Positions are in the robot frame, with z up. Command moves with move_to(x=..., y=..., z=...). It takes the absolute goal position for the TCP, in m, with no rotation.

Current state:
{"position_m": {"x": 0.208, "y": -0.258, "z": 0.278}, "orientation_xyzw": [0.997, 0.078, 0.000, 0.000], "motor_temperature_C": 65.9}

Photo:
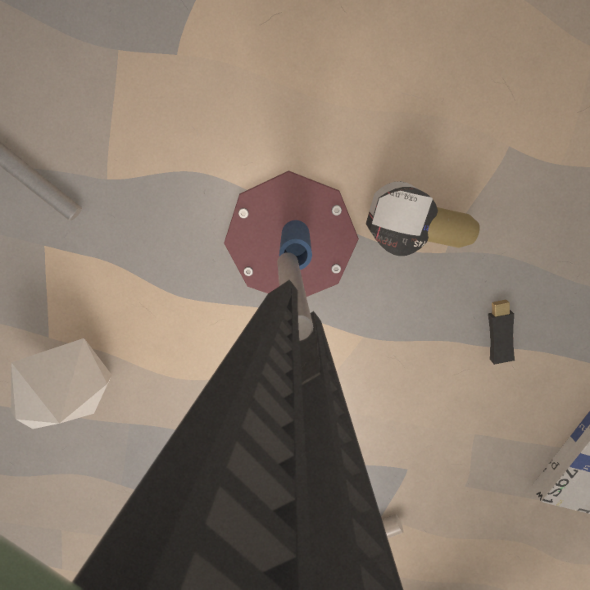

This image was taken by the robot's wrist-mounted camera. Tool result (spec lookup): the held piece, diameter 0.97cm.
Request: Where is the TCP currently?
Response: {"x": 0.208, "y": -0.258, "z": 0.278}
